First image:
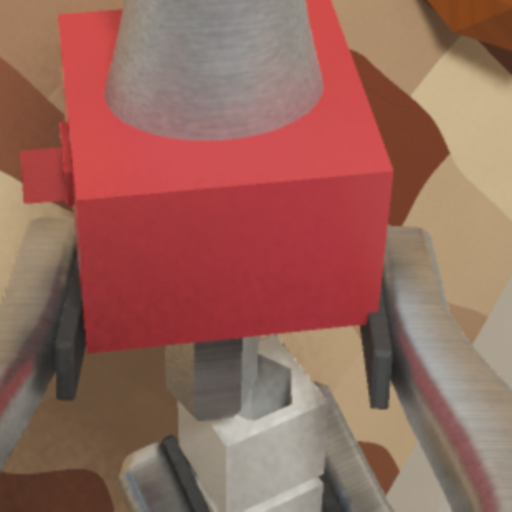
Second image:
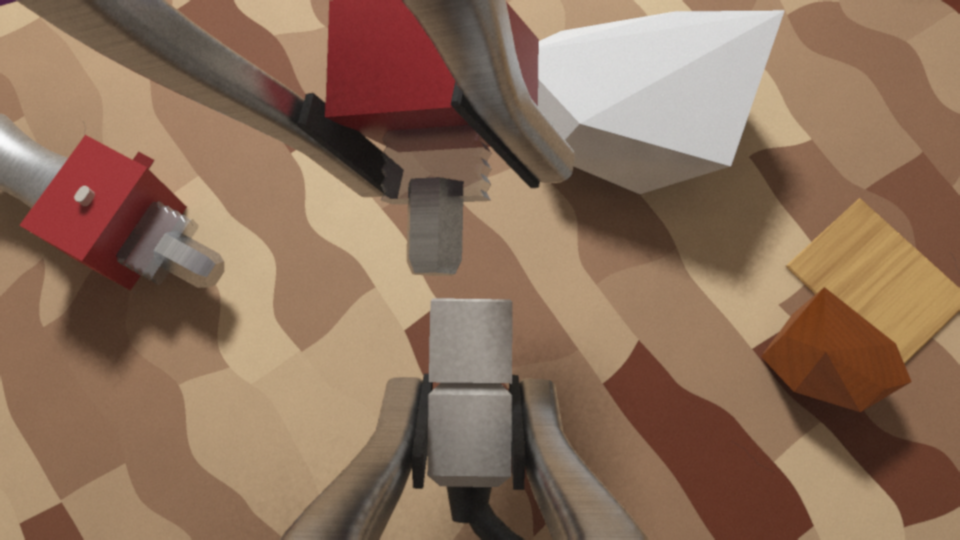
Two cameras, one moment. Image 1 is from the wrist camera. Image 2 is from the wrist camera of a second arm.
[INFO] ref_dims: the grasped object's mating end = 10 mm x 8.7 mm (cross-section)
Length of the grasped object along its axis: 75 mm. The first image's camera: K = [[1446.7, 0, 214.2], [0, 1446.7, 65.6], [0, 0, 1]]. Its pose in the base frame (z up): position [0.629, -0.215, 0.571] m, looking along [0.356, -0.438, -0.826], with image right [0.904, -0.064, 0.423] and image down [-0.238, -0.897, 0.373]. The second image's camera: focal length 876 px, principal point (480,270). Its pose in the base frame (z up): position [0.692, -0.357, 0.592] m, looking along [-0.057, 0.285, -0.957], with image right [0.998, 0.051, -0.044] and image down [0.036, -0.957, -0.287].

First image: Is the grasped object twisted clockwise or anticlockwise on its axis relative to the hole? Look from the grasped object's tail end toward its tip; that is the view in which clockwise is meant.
Clockwise
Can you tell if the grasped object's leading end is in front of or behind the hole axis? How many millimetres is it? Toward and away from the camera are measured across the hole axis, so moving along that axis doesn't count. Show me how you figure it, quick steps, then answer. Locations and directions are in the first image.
The first image: tip at (211,395), hole at (252,385)
The second image: tip at (433,274), hole at (471,300)
Let g be the gap along the axis, d the offset away from the first image's camera, and s the offset to the right in the first image
s ≈ -4.5 mm
In the first image it looks -1.1 mm out along the axis: 0.65 g + 0.76 d + 0.02 s = -1.1
In the second image it looks 4.3 mm out along the axis: 1.0 g - 0.05 d + 0.03 s = 4.3
Solving: g = 4.2 mm, d = -4.9 mm
Final answer: 4.9 mm in front
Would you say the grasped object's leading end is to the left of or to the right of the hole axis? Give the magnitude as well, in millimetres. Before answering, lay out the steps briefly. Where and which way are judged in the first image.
Tip at (211,395), hole at (252,385)
Gap along the axis ≈ 4.2 mm
Pushed straight in, it lands at (211,419)
Its miss has a component of 40.2 px to the left
Scale that way ≈ 8.87 px/mm
Offset = 40.2 / 8.87 = 4.5 mm
Final answer: 4.5 mm left
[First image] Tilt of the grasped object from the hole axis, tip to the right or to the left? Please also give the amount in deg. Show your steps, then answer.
Tip at (211,395)
50 mm back along its center line: (214,25)
If it were straight, that would be at (209,23)
The difference has a component of 5.5 px to the right
At about 11.27 px/mm, that's 5.5 / 11.27 = 0.5 mm
Its tail end leans asin(0.5 / 50) = 1° that way, so its tip points to the left
Final answer: 1 deg left
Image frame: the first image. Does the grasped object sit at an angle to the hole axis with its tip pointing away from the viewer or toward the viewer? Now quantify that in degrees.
0 deg
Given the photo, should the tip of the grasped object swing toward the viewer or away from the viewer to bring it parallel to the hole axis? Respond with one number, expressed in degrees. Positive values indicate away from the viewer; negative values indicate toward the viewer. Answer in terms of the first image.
0
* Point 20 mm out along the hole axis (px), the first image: (254,260)
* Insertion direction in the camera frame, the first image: [0.00, 0.80, 0.60]
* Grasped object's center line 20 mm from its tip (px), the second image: (436,155)
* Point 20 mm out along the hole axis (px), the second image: (473,182)
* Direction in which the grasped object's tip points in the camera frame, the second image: [-0.02, 1.00, -0.08]
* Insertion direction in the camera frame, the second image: [-0.01, 1.00, -0.09]
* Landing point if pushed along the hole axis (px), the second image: (433,299)
